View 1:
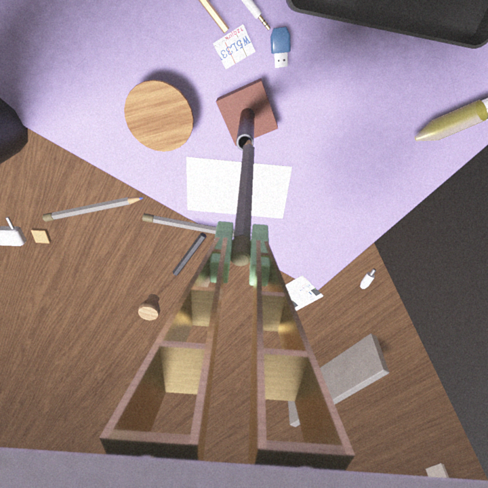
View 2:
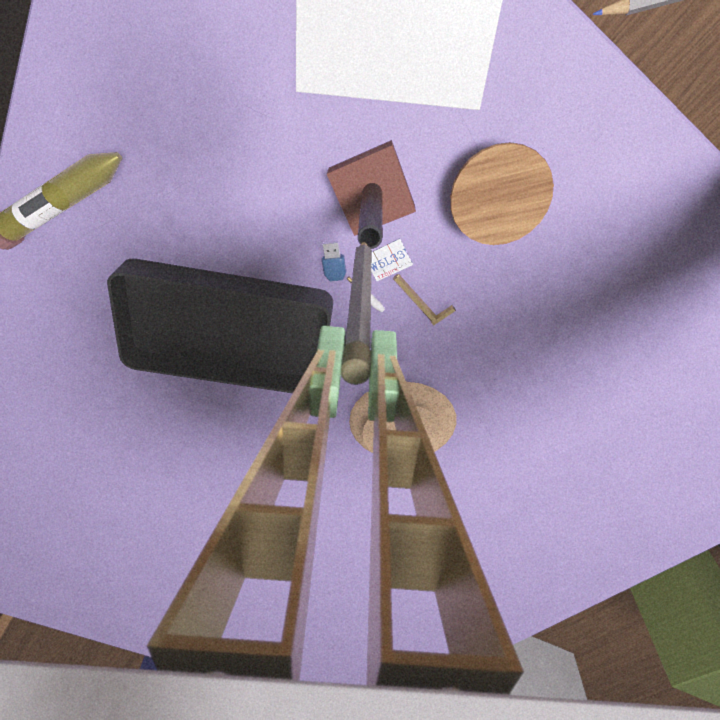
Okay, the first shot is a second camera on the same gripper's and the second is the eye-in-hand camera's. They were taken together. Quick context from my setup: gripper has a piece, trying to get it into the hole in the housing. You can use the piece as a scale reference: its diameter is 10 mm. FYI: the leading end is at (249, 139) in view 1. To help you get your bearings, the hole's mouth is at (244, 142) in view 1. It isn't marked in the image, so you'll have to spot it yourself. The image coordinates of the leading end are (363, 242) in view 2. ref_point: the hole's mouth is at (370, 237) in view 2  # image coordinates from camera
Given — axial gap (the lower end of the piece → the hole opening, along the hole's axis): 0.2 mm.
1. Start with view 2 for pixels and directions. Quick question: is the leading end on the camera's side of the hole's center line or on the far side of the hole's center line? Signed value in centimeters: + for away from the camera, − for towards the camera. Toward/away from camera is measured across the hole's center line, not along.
0.31

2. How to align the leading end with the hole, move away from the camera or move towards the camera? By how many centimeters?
0.31 cm towards

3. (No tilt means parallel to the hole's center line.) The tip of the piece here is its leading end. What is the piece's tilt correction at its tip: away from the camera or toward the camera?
The tip needs 5.3° toward the camera.

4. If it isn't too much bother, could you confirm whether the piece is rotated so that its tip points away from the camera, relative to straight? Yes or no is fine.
Yes

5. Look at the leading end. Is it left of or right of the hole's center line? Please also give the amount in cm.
0.33 cm left

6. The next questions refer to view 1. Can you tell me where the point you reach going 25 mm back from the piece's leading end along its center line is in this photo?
(248, 153)

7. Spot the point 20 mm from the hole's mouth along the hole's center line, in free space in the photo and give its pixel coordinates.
(244, 151)

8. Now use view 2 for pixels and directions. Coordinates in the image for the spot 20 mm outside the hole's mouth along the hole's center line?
(369, 252)

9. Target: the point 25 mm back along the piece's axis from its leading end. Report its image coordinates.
(362, 257)

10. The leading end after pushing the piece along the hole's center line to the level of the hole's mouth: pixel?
(363, 242)

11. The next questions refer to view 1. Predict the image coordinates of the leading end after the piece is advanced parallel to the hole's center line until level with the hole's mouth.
(249, 139)

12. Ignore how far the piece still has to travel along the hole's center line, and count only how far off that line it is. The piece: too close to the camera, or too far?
Too close
